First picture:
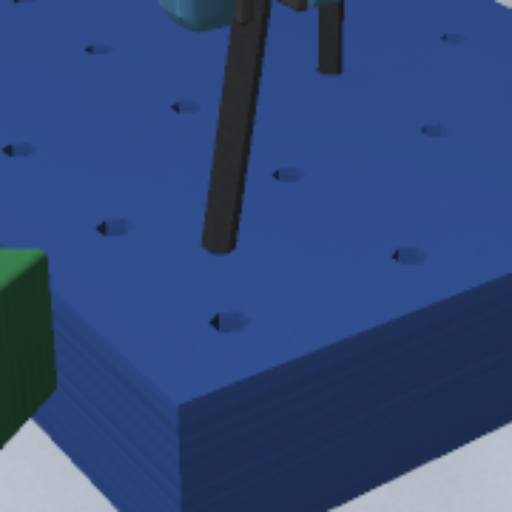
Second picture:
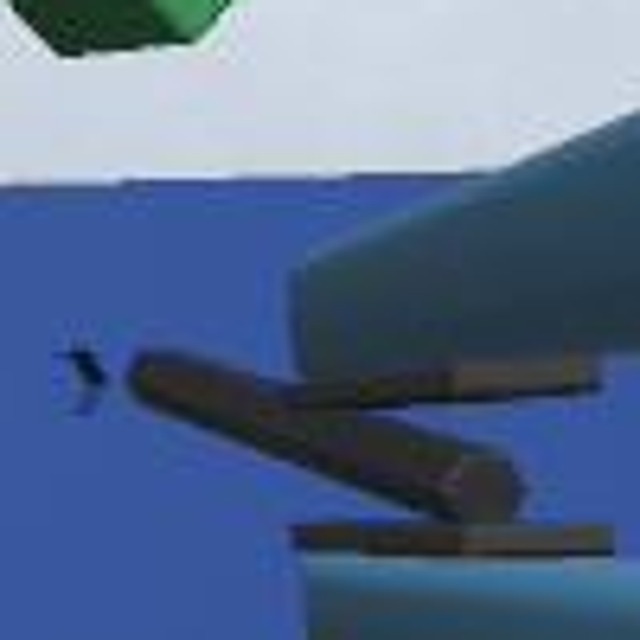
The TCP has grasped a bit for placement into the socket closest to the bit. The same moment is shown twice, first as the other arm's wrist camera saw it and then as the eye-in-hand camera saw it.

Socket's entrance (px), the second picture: (72, 382)
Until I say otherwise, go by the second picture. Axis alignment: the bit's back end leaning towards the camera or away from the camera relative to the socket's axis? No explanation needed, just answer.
Towards
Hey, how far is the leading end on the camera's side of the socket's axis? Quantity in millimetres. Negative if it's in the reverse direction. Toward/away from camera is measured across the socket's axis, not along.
-2.1
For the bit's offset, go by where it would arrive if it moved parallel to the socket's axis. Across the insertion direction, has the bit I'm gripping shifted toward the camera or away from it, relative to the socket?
It has shifted away from the camera.
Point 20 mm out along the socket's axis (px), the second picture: (190, 366)
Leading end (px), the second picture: (152, 375)
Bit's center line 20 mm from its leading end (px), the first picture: (243, 69)
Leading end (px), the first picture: (218, 248)
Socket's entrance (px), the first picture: (230, 322)
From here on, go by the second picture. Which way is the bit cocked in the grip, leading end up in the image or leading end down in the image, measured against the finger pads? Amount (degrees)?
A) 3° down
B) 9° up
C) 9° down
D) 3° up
B
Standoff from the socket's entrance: 8.1 mm
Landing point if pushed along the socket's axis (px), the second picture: (107, 381)
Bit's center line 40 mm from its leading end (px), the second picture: (468, 486)
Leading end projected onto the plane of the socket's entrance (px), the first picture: (219, 313)
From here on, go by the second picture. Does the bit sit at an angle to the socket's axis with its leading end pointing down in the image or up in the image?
Up
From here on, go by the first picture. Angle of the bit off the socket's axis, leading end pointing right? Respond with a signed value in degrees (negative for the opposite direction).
-8
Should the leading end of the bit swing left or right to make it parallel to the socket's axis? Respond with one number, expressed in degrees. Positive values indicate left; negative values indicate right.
-8
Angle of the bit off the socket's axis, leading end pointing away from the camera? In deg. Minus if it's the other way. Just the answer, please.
-4
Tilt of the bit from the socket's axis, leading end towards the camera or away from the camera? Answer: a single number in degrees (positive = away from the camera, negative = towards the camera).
-4
